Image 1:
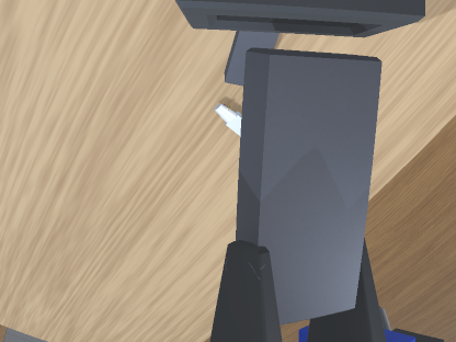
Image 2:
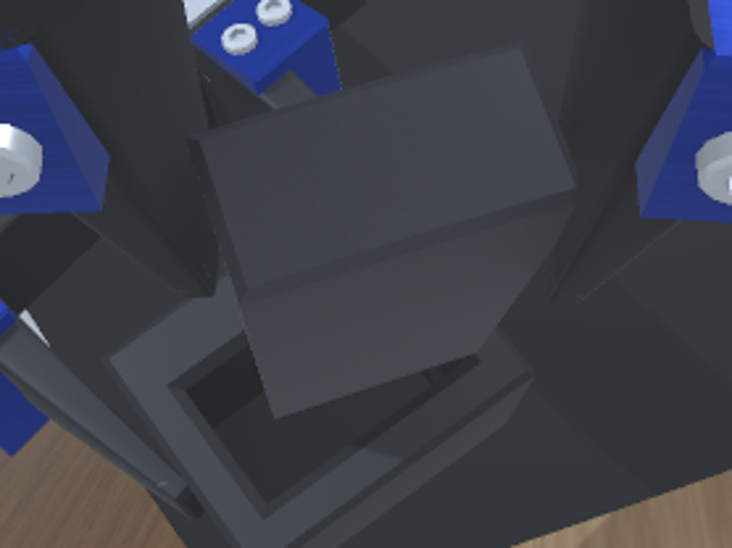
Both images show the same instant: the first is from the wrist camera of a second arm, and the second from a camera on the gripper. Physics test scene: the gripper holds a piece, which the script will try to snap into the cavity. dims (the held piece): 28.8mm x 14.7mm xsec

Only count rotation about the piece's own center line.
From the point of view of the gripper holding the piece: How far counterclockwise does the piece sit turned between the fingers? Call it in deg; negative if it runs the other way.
20

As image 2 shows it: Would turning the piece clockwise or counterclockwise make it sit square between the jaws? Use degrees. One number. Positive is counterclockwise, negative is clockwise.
-20

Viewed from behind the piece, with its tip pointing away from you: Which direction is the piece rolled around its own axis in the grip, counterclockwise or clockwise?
counterclockwise
